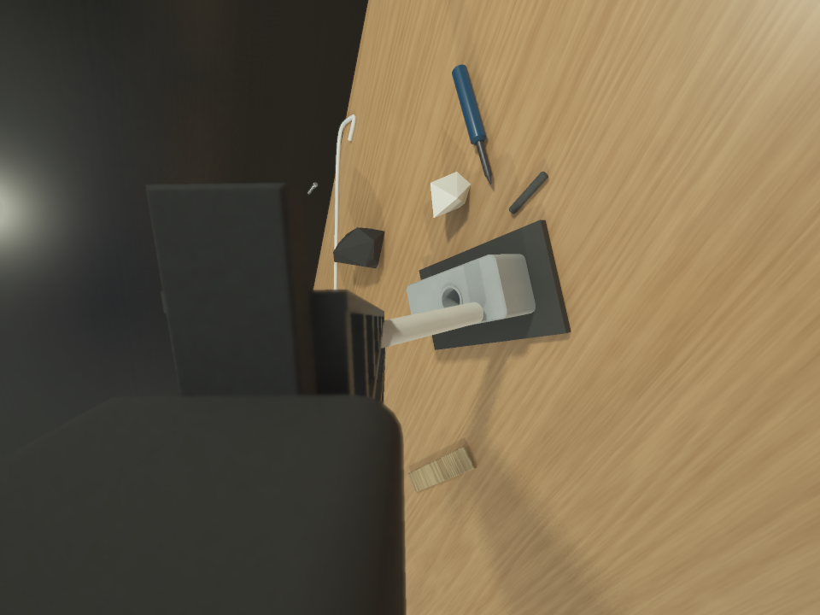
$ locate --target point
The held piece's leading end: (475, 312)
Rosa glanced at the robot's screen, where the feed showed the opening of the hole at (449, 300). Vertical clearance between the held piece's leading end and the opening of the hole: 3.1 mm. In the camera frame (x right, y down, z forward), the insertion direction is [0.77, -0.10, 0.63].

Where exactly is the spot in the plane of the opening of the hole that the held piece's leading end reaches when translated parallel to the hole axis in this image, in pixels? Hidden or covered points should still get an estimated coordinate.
(478, 312)
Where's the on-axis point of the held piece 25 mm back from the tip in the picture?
(443, 320)
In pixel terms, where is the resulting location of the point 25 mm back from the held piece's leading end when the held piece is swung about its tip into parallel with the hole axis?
(443, 318)
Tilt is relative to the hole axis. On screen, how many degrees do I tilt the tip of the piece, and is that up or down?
2°, down
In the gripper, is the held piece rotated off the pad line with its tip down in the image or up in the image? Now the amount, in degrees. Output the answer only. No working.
0°
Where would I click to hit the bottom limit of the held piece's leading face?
(476, 323)
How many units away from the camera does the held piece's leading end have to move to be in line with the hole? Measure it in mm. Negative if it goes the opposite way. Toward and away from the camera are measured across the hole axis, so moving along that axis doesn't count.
+21
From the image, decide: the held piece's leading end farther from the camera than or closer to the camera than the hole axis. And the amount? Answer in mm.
21 mm closer
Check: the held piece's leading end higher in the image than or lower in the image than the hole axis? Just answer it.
Lower
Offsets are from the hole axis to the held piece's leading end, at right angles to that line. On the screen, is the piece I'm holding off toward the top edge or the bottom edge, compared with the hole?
bottom
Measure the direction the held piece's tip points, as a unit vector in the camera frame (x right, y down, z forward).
[0.77, -0.14, 0.62]
